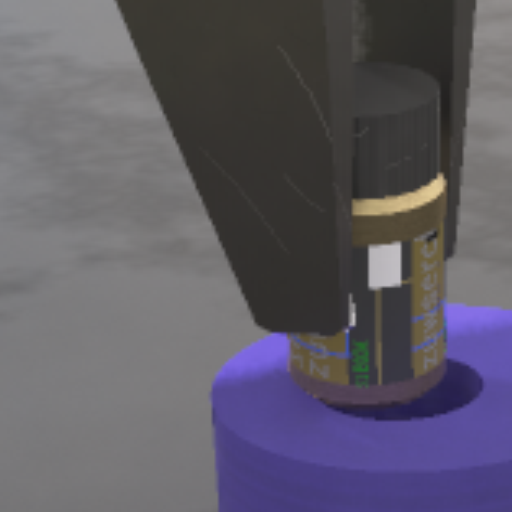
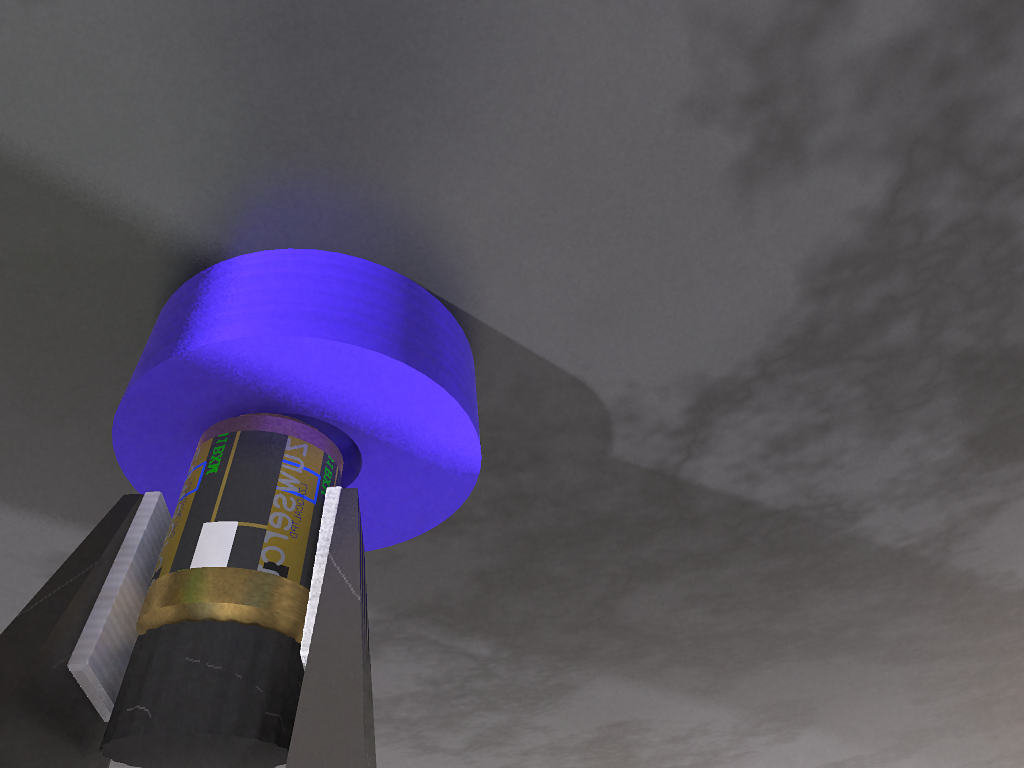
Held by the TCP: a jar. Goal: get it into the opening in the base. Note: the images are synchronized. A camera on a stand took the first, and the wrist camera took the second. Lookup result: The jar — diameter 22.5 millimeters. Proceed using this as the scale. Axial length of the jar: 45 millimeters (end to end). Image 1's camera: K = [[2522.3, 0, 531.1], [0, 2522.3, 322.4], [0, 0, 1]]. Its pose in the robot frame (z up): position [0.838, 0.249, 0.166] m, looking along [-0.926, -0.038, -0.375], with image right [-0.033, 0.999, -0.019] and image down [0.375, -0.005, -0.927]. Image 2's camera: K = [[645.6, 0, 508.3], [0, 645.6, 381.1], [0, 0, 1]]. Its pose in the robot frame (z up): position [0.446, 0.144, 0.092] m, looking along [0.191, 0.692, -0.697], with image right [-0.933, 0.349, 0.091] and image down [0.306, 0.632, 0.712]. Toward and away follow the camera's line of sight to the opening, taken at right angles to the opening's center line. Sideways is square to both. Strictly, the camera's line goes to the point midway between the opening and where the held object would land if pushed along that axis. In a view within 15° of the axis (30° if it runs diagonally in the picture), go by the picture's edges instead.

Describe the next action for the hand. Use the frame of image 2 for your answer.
Tilt the jar's rear end 3.9 degrees nearer to the camera, pivoting on its leading end. Shift the jar 3 mm to the right and 4 mm further from the camera. Then guide it straight in.
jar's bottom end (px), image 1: (367, 379)
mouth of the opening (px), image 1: (400, 386)
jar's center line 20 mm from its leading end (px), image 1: (365, 253)
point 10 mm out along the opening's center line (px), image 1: (397, 321)
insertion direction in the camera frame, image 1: [0.02, 0.93, 0.37]
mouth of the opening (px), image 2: (290, 460)
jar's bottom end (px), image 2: (275, 447)
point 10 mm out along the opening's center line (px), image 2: (281, 509)
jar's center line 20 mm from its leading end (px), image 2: (247, 561)
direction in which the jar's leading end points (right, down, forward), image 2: [-0.04, -0.75, 0.66]
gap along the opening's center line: 1 mm
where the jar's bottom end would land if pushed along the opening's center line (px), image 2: (276, 443)
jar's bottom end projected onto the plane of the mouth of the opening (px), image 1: (368, 385)
